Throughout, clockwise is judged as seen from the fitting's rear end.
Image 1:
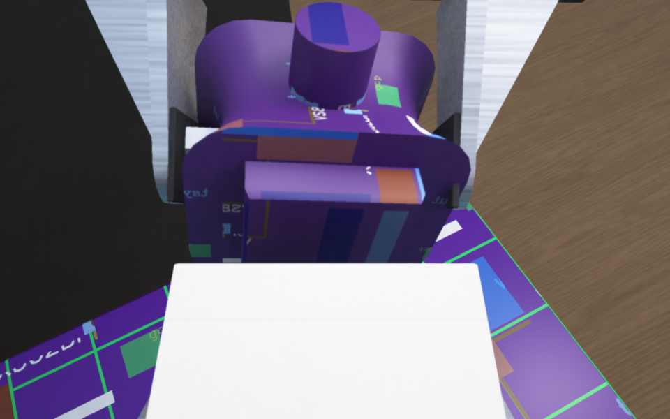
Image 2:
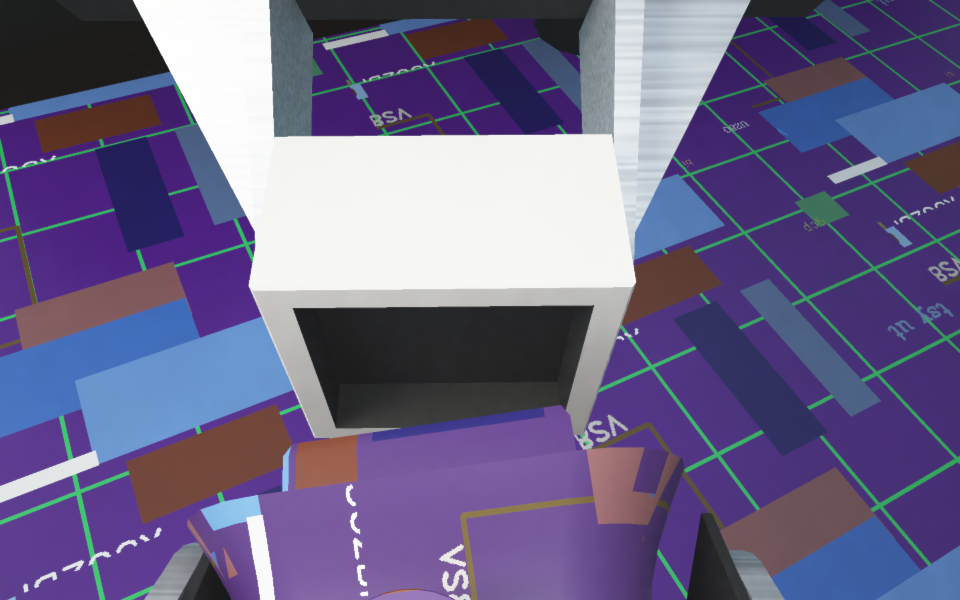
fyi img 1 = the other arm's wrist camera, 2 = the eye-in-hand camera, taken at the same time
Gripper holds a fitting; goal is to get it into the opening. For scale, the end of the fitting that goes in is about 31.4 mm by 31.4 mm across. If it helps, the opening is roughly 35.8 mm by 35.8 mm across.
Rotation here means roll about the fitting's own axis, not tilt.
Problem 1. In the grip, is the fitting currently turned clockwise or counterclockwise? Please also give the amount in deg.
8.4 degrees counterclockwise
